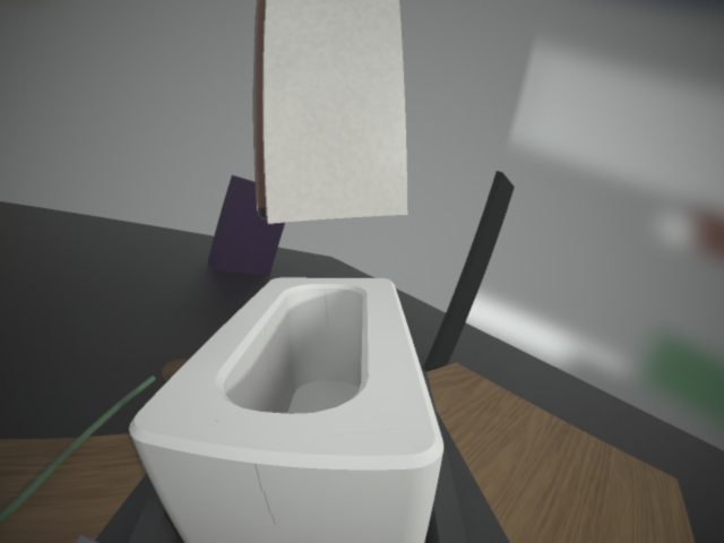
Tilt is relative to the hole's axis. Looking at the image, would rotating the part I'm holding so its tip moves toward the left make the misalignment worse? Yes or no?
No
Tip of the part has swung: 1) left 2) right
2
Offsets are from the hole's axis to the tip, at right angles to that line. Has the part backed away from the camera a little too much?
No
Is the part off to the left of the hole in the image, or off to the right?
It's off to the left.
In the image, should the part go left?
No
